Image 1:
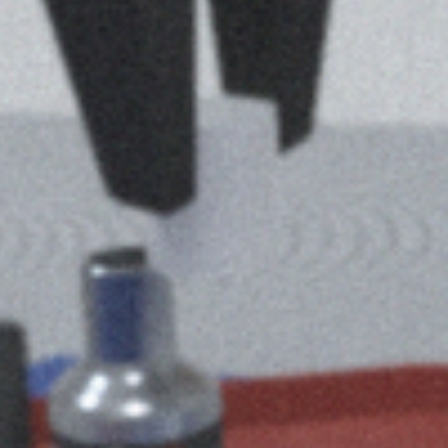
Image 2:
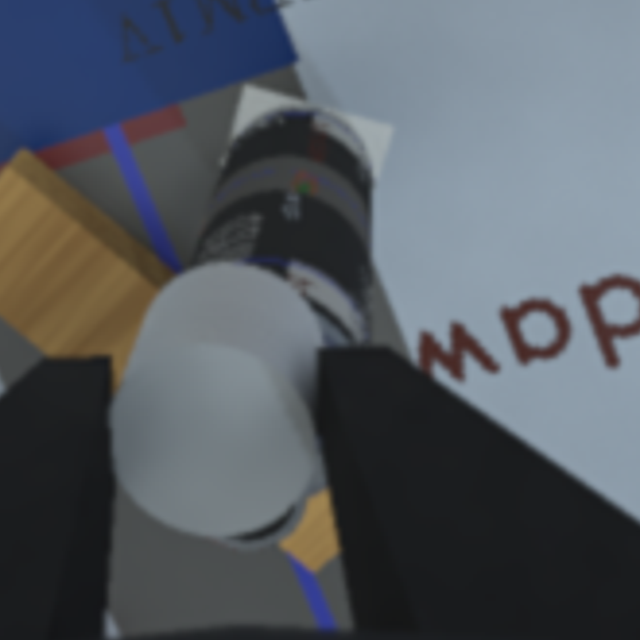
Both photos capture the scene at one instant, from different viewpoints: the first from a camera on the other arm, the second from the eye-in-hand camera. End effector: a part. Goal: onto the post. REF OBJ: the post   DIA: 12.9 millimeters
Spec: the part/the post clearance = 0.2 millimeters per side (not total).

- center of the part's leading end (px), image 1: [215, 261]
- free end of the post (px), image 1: [124, 257]
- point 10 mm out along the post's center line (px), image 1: [119, 188]
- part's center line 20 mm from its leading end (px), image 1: [208, 114]
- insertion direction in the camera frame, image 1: [0.06, 0.93, 0.37]
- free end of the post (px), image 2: [242, 493]
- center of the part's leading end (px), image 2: [231, 347]
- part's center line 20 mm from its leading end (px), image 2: [210, 439]
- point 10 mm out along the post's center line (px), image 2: [234, 545]
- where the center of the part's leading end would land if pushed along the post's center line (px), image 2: [233, 339]
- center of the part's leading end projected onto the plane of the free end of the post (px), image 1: [216, 276]

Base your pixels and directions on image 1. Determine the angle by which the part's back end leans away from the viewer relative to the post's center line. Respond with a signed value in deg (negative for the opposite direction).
0

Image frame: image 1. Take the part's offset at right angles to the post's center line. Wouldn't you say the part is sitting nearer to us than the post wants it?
Yes

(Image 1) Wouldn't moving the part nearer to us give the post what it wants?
No

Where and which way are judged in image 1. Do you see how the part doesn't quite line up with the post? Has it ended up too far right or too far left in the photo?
It's ended up too far right.

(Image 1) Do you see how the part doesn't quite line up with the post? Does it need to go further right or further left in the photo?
It needs to go further left.

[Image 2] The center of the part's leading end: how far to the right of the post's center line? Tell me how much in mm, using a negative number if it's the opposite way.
-3.9

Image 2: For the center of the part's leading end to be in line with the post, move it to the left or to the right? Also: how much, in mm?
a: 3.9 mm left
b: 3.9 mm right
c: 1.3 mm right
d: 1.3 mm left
b
